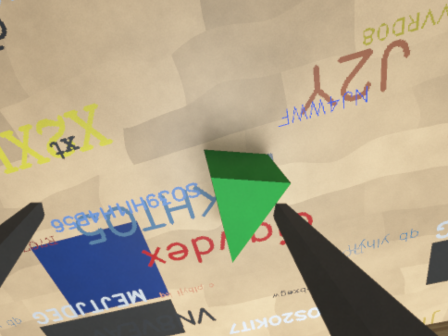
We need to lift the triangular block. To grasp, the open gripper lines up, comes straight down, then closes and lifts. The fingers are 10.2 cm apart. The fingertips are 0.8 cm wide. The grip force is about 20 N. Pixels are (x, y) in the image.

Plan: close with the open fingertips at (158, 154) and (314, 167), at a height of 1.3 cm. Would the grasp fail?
No.
